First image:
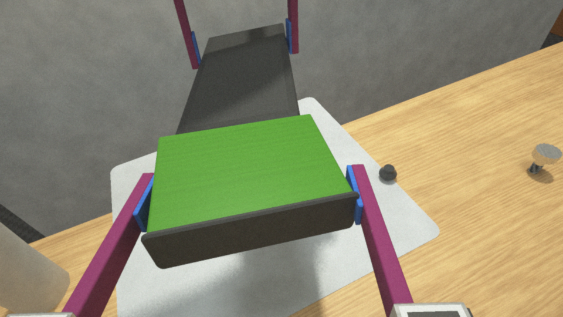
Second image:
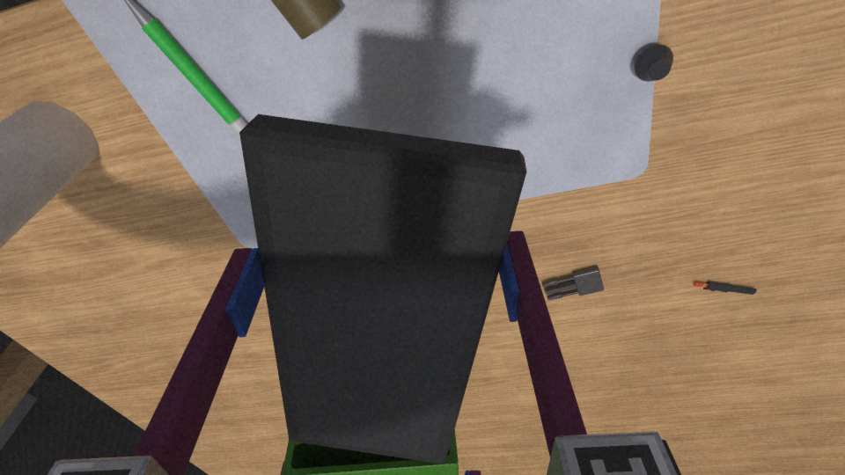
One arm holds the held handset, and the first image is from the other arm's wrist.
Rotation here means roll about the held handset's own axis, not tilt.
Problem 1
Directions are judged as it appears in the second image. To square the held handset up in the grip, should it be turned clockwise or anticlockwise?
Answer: anticlockwise
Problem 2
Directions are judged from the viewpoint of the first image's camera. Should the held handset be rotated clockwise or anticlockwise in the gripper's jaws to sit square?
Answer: clockwise
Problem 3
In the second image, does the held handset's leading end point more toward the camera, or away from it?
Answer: away
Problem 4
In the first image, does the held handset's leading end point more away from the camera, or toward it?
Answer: toward
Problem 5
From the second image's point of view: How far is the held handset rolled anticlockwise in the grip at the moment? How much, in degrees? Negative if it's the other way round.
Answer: -7
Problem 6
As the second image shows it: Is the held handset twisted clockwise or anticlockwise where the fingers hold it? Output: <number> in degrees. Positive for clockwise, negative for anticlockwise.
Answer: 7
